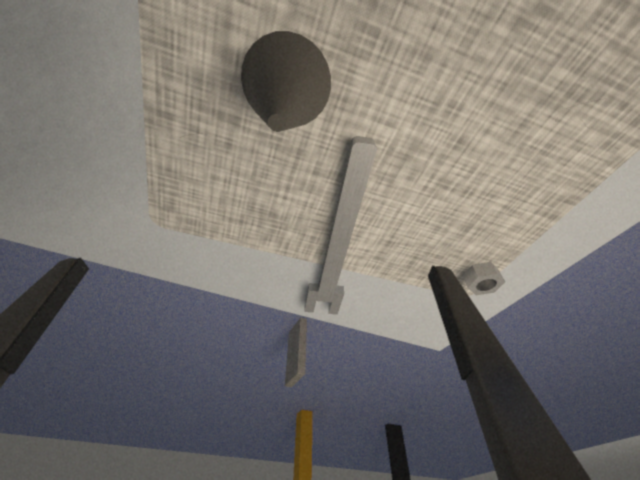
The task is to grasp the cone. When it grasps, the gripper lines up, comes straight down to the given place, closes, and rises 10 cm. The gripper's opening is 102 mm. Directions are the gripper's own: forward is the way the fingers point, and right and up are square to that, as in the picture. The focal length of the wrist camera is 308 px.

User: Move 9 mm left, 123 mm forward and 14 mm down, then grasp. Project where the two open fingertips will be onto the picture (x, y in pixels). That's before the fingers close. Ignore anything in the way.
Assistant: (193, 129) and (358, 134)

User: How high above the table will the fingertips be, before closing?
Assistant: 33 mm

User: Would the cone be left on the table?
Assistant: Yes
